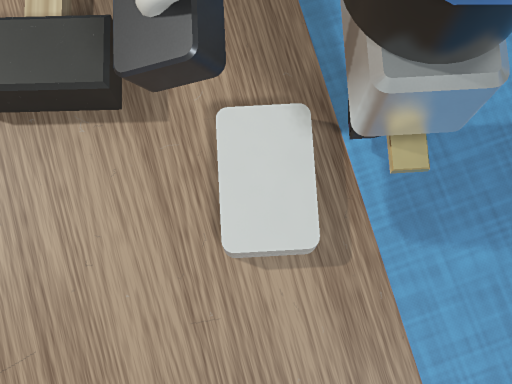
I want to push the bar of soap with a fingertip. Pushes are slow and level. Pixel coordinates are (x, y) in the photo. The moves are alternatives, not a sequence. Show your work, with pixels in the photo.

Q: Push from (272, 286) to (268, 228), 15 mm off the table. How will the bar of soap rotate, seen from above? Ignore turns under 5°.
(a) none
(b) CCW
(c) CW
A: Center of mass: (266, 181)
The line of the push goes through the center of mass.
That leaves almost no lever to turn it.
Answer: a

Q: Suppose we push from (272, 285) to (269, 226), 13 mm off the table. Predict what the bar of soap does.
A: Center of mass: (266, 181)
The line of the push goes through the center of mass.
That leaves almost no lever to turn it.
Answer: It slides along with almost no turn.

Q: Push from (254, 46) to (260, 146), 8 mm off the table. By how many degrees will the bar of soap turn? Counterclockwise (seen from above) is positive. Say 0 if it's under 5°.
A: Center of mass: (266, 181)
Looking along the push, its line passes 3 mm right of the center of mass.
That leaves almost no lever to turn it.
Answer: 0

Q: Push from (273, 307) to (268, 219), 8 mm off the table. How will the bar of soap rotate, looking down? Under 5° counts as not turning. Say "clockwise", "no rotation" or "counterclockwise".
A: Center of mass: (266, 181)
The line of the push goes through the center of mass.
That leaves almost no lever to turn it.
Answer: no rotation

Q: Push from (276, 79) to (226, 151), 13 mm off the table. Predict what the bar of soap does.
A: Center of mass: (266, 181)
Looking along the push, its line passes 29 mm right of the center of mass.
Pushing on the right turns it counterclockwise.
Answer: It slides, and turns counterclockwise by about 20° (seen from above).
